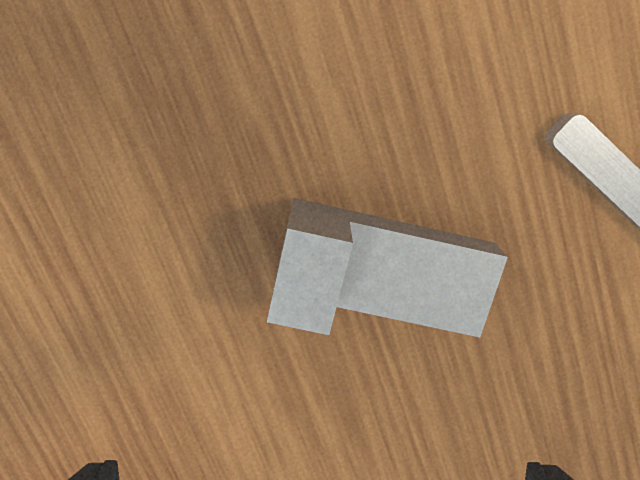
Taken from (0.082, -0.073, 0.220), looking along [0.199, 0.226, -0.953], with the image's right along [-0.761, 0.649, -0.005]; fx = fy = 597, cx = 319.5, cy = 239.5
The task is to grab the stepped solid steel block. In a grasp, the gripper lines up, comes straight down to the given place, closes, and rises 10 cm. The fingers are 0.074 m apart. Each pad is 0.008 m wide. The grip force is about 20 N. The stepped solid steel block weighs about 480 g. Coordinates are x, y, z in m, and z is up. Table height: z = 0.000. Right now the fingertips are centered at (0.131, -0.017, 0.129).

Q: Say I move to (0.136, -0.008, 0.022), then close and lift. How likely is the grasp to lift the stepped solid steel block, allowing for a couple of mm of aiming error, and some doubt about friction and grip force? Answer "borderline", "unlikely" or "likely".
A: likely

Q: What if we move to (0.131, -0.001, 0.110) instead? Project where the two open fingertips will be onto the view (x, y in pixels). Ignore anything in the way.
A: (200, 462) and (536, 464)

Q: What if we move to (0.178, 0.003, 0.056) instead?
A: (136, 440) and (364, 441)

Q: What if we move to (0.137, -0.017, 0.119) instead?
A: (114, 460) and (481, 461)

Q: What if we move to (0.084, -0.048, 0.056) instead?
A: (242, 128) and (514, 128)

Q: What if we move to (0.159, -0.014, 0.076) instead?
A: (118, 406) and (383, 407)

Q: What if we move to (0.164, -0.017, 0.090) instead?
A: (79, 442) and (366, 444)
